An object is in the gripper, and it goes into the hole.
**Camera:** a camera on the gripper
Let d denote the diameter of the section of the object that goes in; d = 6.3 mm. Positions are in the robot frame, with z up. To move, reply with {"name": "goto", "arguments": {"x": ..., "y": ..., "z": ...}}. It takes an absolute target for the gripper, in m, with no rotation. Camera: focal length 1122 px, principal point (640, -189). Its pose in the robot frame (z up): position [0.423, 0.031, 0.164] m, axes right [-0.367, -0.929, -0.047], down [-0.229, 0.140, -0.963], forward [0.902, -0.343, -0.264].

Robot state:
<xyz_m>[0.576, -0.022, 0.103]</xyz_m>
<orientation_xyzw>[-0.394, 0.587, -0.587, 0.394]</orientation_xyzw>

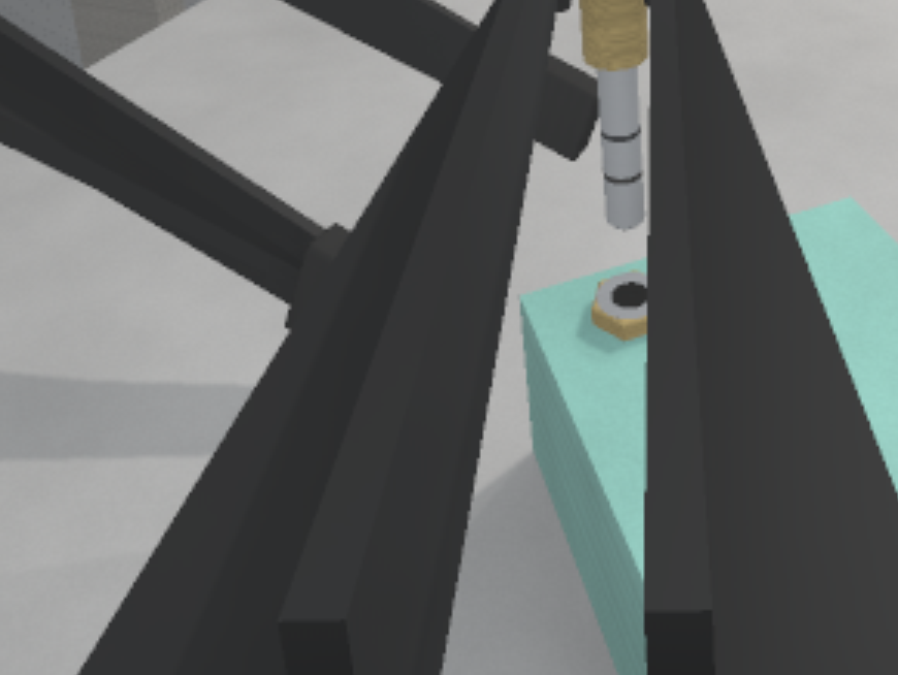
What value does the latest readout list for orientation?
[-0.394, 0.587, -0.587, 0.394]
